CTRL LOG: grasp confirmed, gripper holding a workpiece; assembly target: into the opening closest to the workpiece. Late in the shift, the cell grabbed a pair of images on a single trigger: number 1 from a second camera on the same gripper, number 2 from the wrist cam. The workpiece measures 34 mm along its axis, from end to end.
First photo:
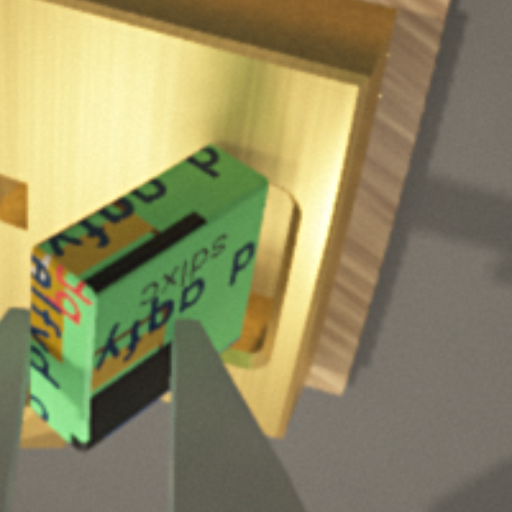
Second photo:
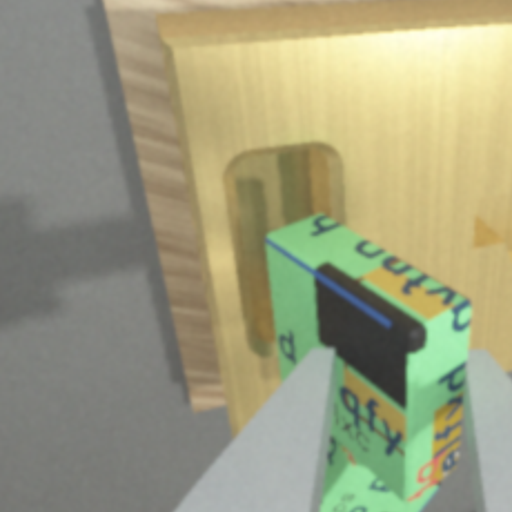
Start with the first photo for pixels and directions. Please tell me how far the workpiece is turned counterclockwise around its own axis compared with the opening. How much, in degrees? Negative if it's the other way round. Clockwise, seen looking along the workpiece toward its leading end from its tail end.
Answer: 0.0
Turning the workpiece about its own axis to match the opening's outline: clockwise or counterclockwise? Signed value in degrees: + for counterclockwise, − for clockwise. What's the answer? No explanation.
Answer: 0.0
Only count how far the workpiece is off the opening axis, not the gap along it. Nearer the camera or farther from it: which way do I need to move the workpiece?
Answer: Farther from it.
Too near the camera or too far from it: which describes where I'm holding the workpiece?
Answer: Too near the camera.
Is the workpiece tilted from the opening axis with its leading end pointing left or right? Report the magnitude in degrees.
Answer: right, 21.3 degrees
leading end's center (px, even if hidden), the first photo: (226, 245)
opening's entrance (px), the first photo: (226, 275)
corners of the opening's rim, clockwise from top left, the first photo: (191, 170), (291, 200), (257, 365), (171, 337)
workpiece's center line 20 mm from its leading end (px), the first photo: (132, 309)
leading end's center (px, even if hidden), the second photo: (300, 304)
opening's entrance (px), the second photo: (293, 258)
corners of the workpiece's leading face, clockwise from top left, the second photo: (266, 235), (320, 214), (328, 361), (283, 387)
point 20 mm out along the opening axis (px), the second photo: (323, 324)
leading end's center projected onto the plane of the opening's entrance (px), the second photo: (297, 297)
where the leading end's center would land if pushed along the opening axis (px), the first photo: (231, 235)
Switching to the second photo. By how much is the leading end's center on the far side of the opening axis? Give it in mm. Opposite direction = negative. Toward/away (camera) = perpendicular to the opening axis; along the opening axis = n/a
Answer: 8.2
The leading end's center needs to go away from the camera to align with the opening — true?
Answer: no
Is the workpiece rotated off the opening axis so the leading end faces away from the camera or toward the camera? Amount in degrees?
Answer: toward, 6.7 degrees
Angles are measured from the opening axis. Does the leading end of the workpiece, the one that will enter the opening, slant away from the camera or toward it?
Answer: toward
